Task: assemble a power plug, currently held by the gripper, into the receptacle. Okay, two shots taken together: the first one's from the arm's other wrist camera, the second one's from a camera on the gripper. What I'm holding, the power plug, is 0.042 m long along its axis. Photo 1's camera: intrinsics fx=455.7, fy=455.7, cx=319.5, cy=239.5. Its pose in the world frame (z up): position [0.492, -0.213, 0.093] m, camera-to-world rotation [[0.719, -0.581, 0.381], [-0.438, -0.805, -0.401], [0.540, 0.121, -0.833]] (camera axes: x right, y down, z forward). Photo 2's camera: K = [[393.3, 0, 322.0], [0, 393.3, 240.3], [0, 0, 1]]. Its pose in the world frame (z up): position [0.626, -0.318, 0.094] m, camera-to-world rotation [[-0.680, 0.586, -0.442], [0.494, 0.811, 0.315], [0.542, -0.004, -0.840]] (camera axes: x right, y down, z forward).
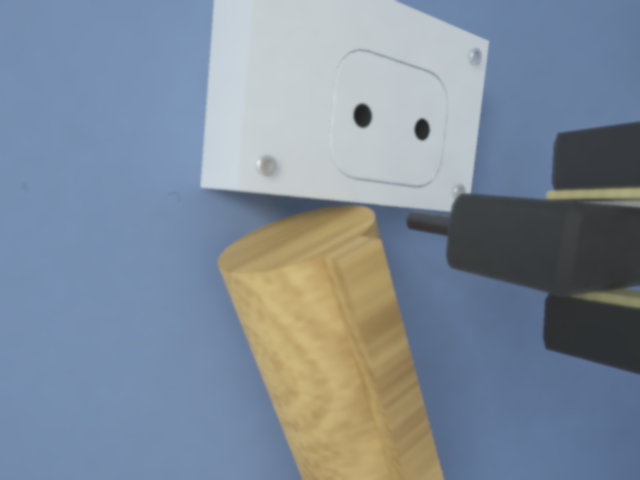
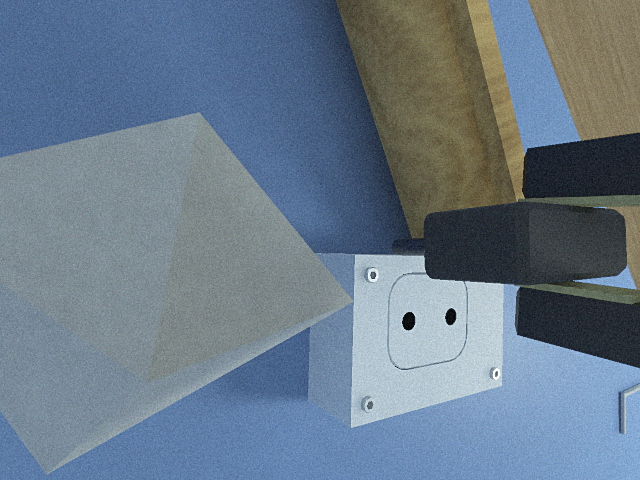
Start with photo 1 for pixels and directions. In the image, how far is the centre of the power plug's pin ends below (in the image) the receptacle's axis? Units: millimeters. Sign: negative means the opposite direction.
23.5

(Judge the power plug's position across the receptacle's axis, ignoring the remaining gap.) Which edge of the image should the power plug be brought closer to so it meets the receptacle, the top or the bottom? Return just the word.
top

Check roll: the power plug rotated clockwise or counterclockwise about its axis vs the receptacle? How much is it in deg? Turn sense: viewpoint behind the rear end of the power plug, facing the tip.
2.0 degrees counterclockwise

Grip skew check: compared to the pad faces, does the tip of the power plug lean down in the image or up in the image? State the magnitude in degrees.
5.2 degrees up

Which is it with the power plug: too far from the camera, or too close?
Too far from the camera, 9.3 mm.

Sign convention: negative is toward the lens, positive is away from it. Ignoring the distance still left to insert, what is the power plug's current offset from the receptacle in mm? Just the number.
9.3

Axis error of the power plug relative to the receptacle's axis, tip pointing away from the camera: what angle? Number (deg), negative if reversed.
-1.1
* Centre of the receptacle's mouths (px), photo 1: [393, 123]
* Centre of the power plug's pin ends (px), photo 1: [439, 221]
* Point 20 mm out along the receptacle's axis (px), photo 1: [460, 113]
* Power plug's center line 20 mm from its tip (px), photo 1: [512, 232]
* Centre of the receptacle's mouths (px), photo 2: [430, 318]
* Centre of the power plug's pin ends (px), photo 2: [421, 246]
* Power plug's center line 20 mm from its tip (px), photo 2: [483, 245]
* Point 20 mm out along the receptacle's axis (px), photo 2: [487, 330]
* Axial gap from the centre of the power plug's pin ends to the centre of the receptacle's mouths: 6.8 mm
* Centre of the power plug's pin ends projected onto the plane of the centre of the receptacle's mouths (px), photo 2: [404, 246]
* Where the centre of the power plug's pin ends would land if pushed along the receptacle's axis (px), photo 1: [419, 218]

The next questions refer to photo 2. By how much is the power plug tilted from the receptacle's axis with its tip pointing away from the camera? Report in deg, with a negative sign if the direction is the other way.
1.4
